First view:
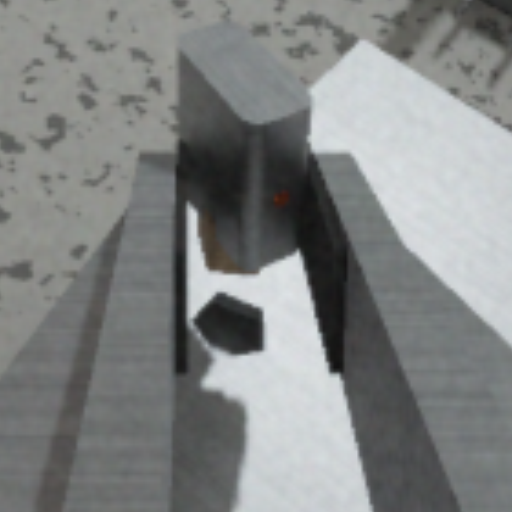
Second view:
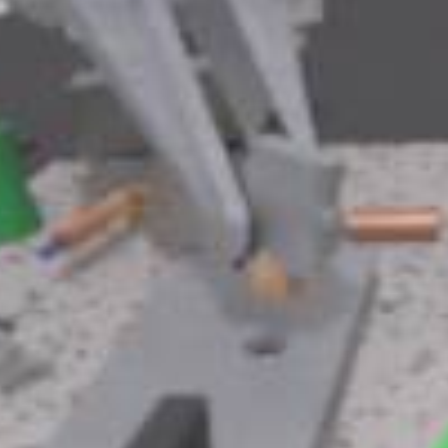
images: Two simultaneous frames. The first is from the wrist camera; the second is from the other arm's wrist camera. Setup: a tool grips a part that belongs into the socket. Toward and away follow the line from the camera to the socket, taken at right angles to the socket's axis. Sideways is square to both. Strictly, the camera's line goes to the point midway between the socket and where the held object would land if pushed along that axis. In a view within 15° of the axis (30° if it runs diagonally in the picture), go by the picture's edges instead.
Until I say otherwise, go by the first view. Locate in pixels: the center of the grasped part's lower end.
[235, 249]

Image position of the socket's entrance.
[231, 325]

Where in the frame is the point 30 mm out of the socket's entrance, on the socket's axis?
[287, 200]

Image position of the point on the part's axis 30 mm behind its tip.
[241, 83]

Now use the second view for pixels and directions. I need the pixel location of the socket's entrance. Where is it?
[265, 345]

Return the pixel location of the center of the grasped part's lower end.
[275, 289]

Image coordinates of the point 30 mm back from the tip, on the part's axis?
[296, 159]

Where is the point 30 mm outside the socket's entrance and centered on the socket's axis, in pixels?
[250, 220]

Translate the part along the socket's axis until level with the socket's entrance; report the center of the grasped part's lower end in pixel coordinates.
[282, 346]

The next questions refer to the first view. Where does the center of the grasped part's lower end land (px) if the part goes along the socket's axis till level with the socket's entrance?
[212, 304]

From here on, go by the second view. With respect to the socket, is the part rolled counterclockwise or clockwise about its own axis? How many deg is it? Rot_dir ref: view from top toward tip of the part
clockwise, 26.2°

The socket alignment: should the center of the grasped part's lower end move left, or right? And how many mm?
left, 4 mm

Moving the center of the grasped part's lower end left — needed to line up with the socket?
yes

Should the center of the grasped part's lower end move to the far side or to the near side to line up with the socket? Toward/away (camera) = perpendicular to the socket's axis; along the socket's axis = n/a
far side

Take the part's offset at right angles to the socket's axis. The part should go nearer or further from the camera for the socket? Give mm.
Further, 2 mm.

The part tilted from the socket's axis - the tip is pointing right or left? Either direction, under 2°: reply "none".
left

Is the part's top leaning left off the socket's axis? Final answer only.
no
